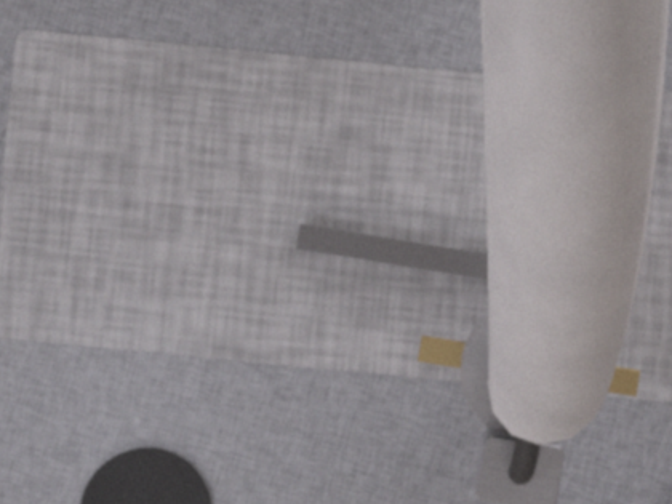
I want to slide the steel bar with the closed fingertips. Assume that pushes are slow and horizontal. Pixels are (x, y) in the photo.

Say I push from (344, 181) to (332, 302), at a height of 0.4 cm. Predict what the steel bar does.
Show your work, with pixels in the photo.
In the photo, it goes mostly down.
The center of mass is at (431, 257).
The push's line passes left of the center of mass.
Pushing down, left of the center of mass, turns it counterclockwise.
Answer: It slides, and turns counterclockwise by about 30° (seen from above).
